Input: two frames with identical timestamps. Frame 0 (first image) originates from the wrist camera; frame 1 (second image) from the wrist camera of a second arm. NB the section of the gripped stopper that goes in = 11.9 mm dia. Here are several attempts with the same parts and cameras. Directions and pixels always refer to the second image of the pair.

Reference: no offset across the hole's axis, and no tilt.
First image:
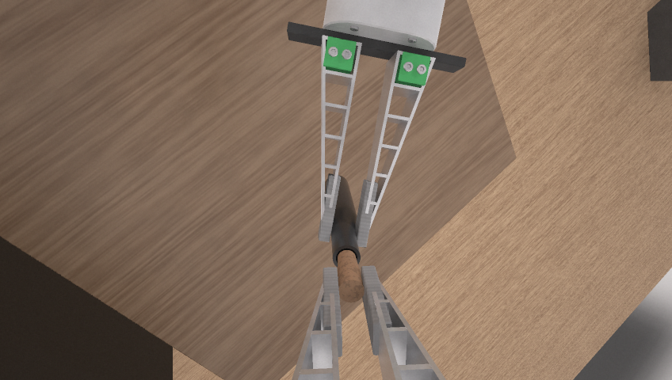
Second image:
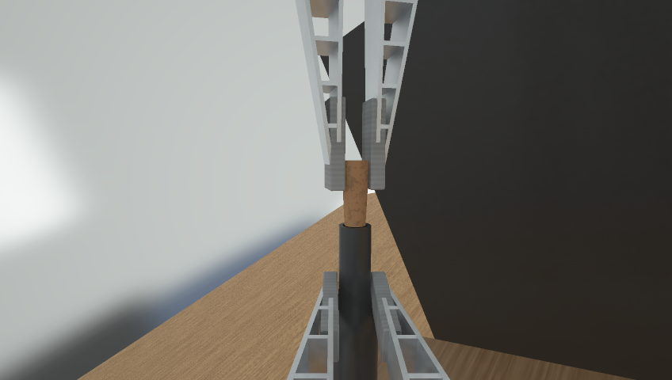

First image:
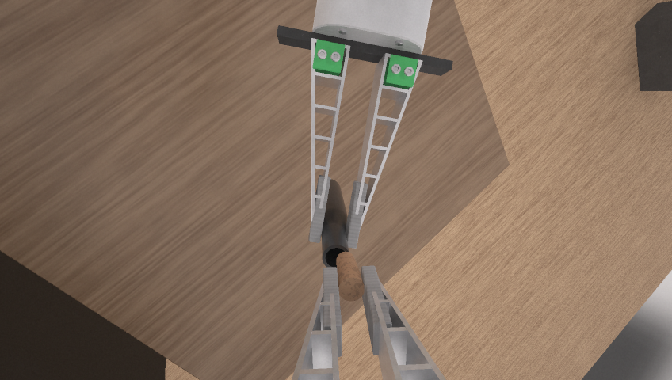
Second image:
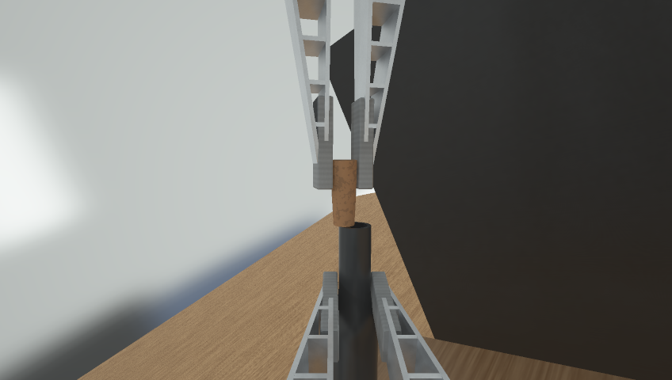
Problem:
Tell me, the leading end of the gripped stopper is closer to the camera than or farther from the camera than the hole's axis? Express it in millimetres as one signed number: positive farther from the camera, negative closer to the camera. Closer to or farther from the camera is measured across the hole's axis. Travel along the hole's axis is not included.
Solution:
+0.1
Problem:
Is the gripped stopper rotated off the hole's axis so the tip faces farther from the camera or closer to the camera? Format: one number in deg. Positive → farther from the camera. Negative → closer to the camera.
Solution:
+2
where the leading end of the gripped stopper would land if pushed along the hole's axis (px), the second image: [343, 225]
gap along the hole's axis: 0.3 mm
